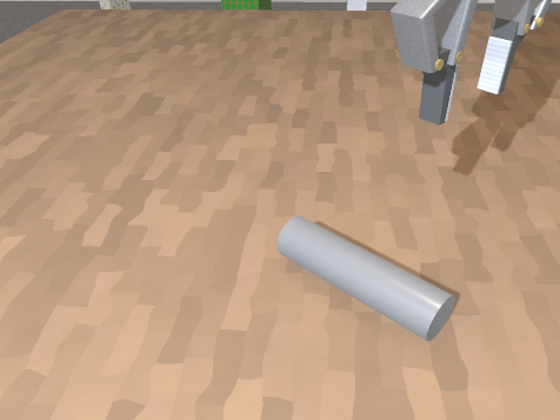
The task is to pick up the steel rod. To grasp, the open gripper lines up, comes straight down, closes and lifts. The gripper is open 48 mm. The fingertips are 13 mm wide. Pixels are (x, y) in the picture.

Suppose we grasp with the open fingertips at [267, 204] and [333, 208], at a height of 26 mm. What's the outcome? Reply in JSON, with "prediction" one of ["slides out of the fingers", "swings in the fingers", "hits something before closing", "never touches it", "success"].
{"prediction": "never touches it"}
